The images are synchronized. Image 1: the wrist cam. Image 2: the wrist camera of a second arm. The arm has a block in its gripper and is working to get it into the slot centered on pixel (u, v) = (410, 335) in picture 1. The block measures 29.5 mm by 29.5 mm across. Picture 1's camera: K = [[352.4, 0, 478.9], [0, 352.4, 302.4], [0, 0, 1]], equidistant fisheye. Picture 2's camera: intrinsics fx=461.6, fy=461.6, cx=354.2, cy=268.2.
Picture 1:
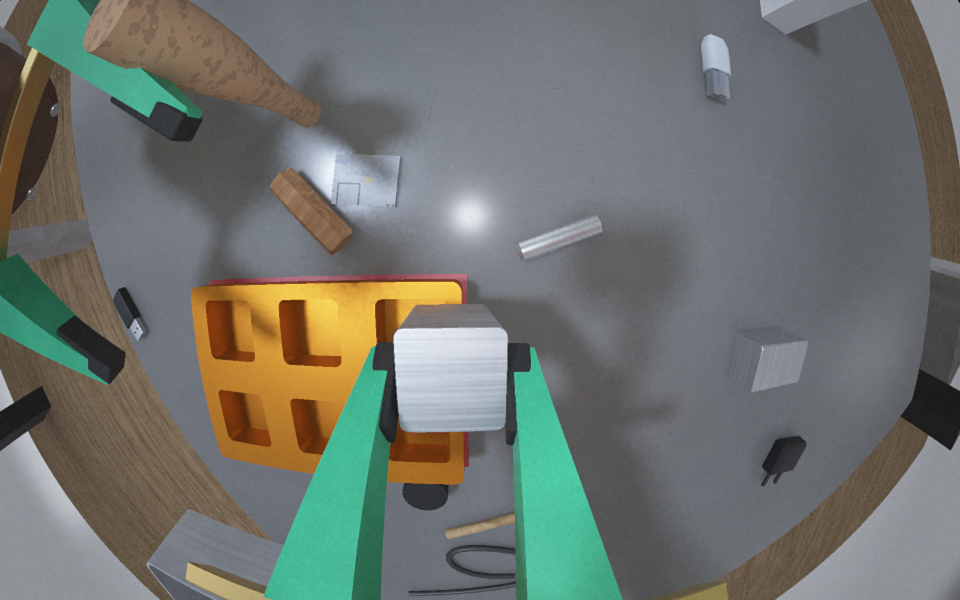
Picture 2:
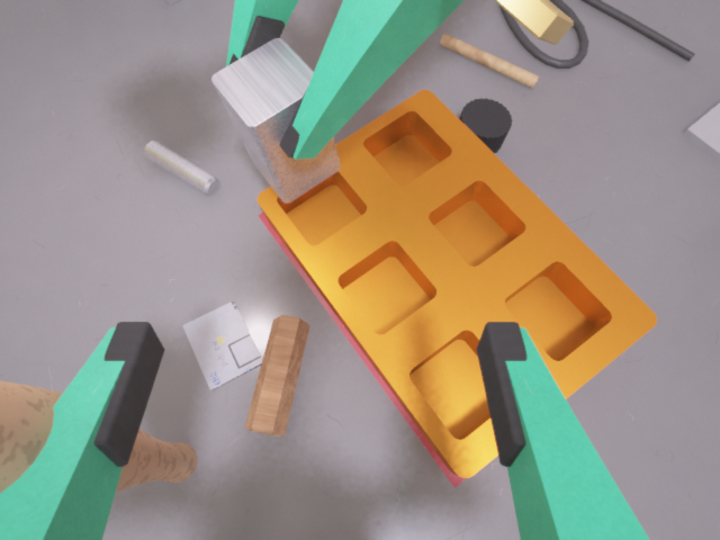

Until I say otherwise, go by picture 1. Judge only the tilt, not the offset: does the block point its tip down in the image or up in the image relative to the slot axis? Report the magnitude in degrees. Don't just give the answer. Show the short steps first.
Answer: Tip at (450, 340)
30 mm back along its center line: (450, 362)
If it were straight, that would be at (445, 363)
The difference has a component of 0.9 px up in the image
At about 3.04 px/mm, that's 0.9 / 3.04 = 0.3 mm
Its back end leans asin(0.3 / 30) = 1° that way, so its tip points down in the image
Final answer: Down, 1°
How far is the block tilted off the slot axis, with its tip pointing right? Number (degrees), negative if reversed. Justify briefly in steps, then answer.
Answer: Tip at (450, 340)
30 mm back along its center line: (450, 362)
If it were straight, that would be at (445, 363)
The difference has a component of 5.7 px right
At about 3.19 px/mm, that's 5.7 / 3.19 = 1.8 mm
Its back end leans asin(1.8 / 30) = 3° that way, so its tip points left
Final answer: -3
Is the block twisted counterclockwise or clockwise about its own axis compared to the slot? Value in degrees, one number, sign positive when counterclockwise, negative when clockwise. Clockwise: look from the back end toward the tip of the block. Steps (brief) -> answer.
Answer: Across its tip, its midline runs from (413, 341) to (487, 340)
Matched to the slot, that would run from (413, 341) to (487, 340)
So it's rolled about 0°
Final answer: 0
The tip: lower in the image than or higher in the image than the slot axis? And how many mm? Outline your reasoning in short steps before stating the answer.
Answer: Tip at (450, 340), slot at (410, 335)
Gap along the axis ≈ 10.0 mm
Pushed straight in, it lands at (451, 335)
Its miss has a component of 0.2 px down in the image
Scale that way ≈ 2.29 px/mm
Offset = 0.2 / 2.29 = 0.1 mm
Final answer: Lower, 0.1 mm
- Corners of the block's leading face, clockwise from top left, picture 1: (412, 304), (487, 303), (487, 375), (414, 376)
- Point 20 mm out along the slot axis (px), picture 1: (402, 346)
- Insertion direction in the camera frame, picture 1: [-0.03, -0.13, 0.99]
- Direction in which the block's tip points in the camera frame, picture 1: [-0.09, -0.12, 0.99]
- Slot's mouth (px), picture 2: (321, 203)
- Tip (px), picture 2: (296, 164)
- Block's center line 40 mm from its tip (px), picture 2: (272, 98)
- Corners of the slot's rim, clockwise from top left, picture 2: (273, 198), (330, 161), (370, 209), (312, 248)
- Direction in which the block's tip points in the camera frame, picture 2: [0.10, 0.39, 0.92]
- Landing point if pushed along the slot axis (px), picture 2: (300, 176)
